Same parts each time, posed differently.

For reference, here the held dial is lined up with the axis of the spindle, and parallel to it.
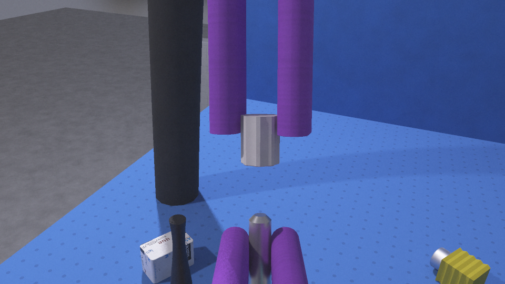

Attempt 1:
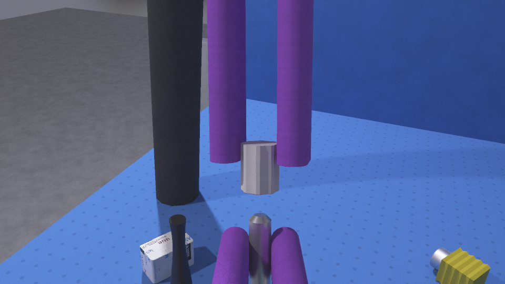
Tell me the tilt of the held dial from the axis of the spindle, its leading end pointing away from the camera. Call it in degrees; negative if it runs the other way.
0

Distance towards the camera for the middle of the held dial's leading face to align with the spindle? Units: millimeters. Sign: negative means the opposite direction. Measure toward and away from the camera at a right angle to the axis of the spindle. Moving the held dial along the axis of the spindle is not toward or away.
0
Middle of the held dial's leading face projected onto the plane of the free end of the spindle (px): [259, 214]
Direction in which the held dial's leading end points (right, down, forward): [0.00, 0.99, 0.14]
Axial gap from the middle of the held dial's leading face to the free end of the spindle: 10 mm

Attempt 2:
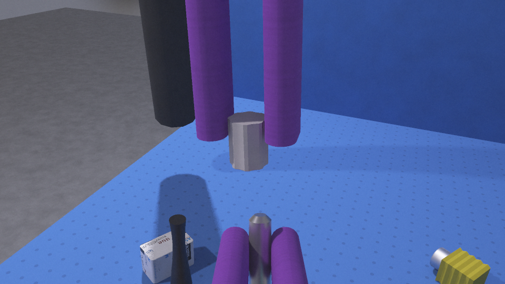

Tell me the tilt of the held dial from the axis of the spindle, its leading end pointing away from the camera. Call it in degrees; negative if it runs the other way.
15

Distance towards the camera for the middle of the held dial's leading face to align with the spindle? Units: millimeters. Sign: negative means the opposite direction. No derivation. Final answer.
0
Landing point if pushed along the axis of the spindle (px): [249, 214]
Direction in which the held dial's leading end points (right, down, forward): [0.03, 0.92, 0.39]
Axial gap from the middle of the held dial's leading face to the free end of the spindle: 20 mm

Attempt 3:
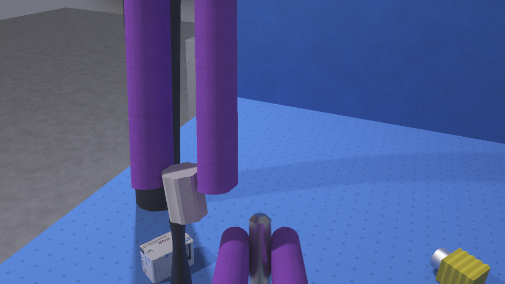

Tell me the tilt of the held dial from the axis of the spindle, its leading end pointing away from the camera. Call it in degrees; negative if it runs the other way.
11

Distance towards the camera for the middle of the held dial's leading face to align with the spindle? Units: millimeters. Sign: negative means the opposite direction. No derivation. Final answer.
-3
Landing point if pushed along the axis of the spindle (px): [188, 219]
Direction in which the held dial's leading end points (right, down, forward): [0.09, 0.94, 0.34]
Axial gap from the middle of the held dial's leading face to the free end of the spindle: 2 mm

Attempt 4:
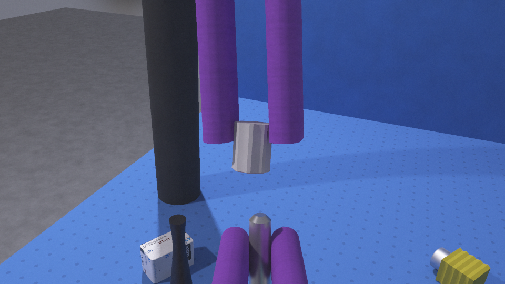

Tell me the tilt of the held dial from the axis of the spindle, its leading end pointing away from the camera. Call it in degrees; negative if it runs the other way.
-1

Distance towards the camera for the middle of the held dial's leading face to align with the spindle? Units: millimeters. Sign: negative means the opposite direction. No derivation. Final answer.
1
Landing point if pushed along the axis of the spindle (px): [250, 213]
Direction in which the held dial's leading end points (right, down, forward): [-0.06, 0.99, 0.12]
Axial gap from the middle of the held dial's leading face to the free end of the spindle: 17 mm

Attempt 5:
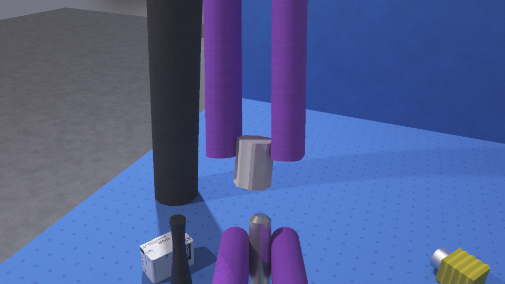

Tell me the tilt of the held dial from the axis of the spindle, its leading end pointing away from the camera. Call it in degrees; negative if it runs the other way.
5

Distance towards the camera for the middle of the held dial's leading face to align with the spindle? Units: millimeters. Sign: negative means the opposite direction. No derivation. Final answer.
3
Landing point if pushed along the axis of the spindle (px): [252, 212]
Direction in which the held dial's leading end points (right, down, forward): [-0.08, 0.97, 0.22]
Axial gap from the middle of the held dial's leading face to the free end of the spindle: 11 mm
